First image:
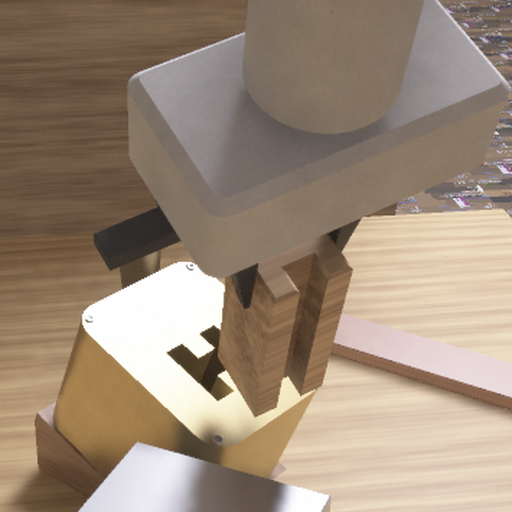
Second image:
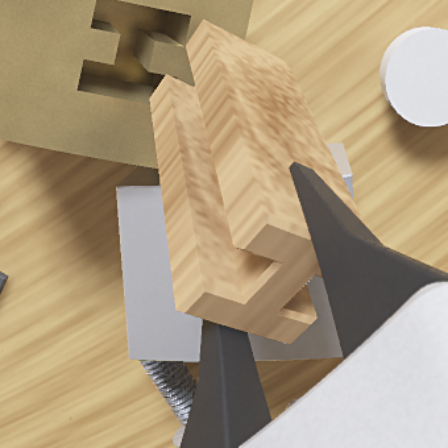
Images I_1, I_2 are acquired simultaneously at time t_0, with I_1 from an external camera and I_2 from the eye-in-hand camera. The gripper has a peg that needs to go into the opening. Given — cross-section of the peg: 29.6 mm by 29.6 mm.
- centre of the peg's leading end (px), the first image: [269, 372]
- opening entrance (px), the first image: [216, 361]
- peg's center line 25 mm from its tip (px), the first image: [274, 340]
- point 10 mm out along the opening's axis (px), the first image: [223, 345]
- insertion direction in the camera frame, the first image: [-0.27, 0.67, 0.69]
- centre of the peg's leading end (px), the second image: [217, 78]
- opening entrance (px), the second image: [134, 53]
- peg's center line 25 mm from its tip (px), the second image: [232, 125]
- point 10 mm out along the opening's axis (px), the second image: [138, 57]
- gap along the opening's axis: 17 mm
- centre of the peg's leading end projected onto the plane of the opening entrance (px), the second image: [205, 69]
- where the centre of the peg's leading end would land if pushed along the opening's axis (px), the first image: [255, 400]

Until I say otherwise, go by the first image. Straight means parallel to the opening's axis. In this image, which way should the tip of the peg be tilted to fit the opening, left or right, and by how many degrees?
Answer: Left, 8 degrees

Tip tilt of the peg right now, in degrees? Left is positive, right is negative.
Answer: -8°

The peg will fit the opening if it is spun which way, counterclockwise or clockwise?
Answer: counterclockwise

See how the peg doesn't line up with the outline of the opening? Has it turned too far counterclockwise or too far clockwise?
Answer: clockwise

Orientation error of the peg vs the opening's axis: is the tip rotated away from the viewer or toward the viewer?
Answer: away

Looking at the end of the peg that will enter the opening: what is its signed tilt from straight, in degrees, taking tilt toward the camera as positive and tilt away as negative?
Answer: -19°

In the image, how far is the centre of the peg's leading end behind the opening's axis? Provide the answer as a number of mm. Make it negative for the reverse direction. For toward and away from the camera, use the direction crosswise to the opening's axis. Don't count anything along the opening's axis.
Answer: -10

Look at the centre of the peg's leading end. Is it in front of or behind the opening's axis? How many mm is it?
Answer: in front, 10 mm

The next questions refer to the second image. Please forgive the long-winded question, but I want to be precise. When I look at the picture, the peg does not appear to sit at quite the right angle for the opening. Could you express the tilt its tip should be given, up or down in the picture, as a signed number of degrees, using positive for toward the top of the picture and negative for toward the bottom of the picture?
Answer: -20°

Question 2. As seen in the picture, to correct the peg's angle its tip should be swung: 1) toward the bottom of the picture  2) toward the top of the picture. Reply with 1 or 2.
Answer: 1
